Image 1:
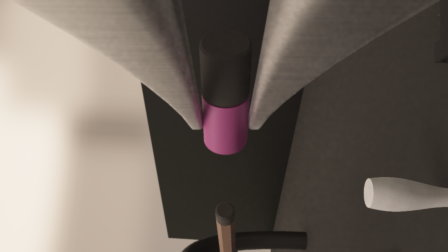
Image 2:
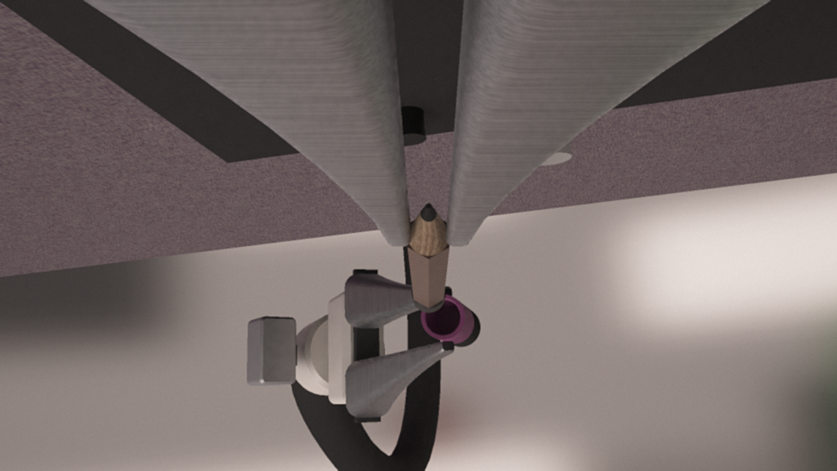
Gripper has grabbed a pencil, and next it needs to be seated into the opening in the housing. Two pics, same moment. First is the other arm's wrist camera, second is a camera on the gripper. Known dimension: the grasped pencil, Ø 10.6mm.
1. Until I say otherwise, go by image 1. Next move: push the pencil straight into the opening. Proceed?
No. Tilt the pencil's tail end 11.6 deg toward the camera, pivoting on its leading end. Shift the pencil 6.7 mm toward the camera. Then guide it straight in.
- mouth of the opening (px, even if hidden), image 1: (225, 138)
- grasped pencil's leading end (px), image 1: (224, 210)
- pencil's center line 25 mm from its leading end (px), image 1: (226, 226)
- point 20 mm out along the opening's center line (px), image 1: (225, 169)
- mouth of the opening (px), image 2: (442, 316)
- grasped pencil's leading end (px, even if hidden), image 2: (428, 296)
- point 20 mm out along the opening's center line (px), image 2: (433, 311)
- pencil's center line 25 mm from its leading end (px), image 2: (428, 282)
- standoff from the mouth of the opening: 61.8 mm
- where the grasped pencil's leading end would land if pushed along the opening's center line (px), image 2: (459, 316)
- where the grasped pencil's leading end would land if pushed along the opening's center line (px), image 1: (224, 127)
